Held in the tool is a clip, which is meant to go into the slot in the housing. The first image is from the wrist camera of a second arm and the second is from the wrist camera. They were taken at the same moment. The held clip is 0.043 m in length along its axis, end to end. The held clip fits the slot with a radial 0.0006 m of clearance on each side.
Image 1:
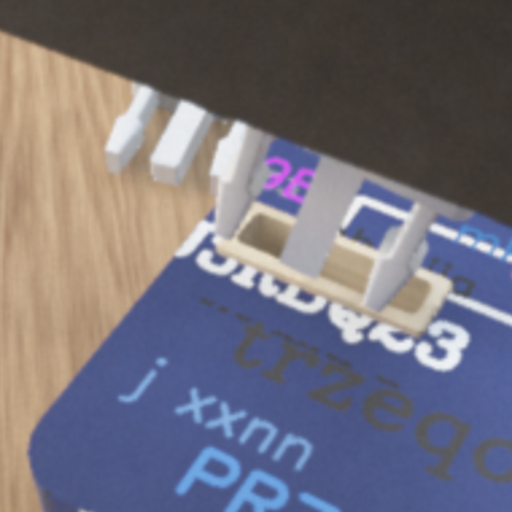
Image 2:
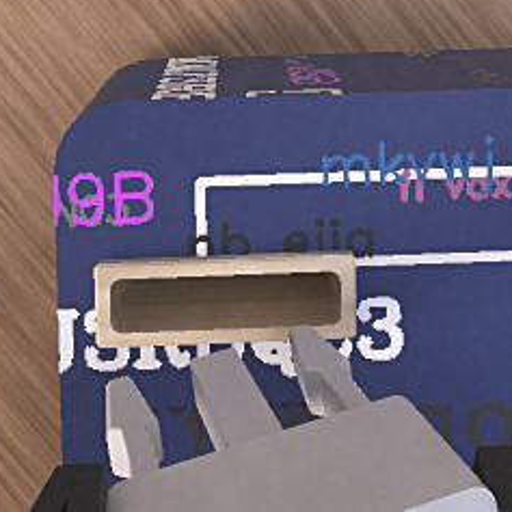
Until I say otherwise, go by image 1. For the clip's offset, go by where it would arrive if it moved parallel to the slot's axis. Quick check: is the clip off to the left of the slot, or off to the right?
It's off to the left.
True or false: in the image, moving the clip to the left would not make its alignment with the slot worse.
False
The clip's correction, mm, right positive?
4 mm
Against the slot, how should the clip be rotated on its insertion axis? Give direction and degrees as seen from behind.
Clockwise 7.7°
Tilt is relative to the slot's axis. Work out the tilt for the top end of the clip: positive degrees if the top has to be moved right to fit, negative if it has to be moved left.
-12.5°
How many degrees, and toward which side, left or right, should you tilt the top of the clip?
12.5 degrees, left
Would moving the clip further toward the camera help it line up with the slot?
No
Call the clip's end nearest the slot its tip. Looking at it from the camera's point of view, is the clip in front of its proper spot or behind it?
front
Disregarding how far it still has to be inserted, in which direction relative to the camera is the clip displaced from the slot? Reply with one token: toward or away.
toward
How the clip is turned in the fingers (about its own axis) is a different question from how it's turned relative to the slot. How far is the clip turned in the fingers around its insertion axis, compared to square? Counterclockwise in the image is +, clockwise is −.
7.7°
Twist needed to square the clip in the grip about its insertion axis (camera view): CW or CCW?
CW
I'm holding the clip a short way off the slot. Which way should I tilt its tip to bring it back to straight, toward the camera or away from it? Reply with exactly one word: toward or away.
toward
